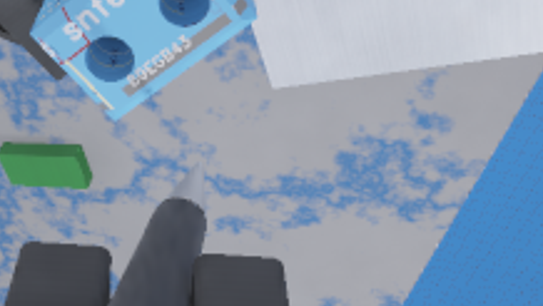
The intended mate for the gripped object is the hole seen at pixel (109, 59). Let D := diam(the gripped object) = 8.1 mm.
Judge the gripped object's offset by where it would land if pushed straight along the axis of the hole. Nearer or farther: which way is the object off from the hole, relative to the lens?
Farther

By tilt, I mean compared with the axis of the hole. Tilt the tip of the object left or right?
Left

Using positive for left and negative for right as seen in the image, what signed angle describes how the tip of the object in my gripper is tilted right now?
-7°

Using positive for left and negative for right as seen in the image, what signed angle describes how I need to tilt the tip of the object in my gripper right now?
7°

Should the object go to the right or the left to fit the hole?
It should go to the left.

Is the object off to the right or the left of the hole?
It's off to the right.

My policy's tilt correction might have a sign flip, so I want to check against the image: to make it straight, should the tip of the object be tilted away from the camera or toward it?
The tip should be tilted toward the camera.
